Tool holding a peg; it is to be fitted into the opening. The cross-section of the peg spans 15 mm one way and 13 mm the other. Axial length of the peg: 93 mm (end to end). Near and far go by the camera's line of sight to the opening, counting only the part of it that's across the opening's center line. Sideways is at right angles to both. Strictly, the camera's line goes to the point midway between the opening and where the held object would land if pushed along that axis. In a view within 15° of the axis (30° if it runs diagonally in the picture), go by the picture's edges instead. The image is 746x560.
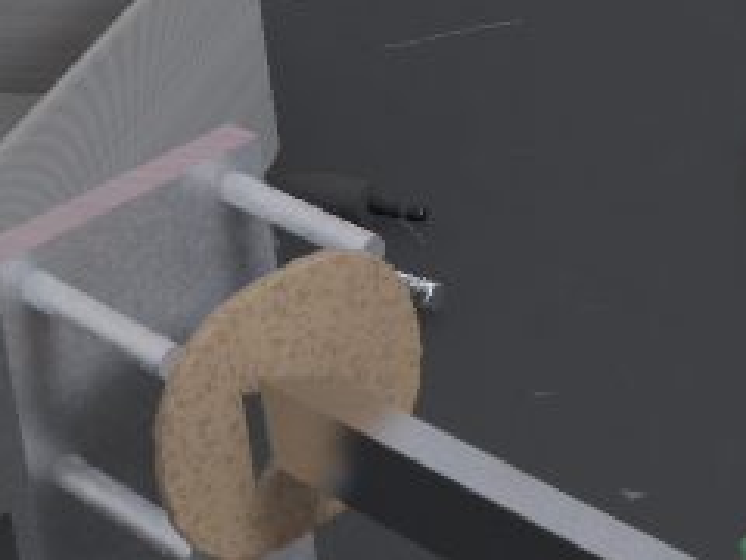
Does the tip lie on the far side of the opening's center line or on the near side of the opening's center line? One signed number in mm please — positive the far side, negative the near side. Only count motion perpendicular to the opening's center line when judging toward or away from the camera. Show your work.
Tip at (286, 405), opening at (276, 429)
Gap along the axis ≈ 3.0 mm
Pushed straight in, it lands at (273, 398)
Its miss has a component of 17.8 px to the near side
Scale that way ≈ 4.77 px/mm
Offset = 17.8 / 4.77 = 3.7 mm
Answer: -3.7
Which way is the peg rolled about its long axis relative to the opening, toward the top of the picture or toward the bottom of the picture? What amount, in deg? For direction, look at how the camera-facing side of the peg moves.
down, 3 degrees
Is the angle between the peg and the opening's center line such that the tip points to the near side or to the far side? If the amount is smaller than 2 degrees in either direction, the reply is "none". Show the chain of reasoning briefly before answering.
If it were straight, the peg would be seen about 46° from end-on
It's seen about 47° from end-on
Its tail end leans 47 - 46 = 1° to the far side, so its tip points to the near side
Answer: none
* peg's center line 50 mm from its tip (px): (532, 534)
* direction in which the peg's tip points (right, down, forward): [-0.71, -0.16, 0.68]
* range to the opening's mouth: 39.3 cm
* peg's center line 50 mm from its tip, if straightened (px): (529, 537)
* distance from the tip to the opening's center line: 5.2 mm
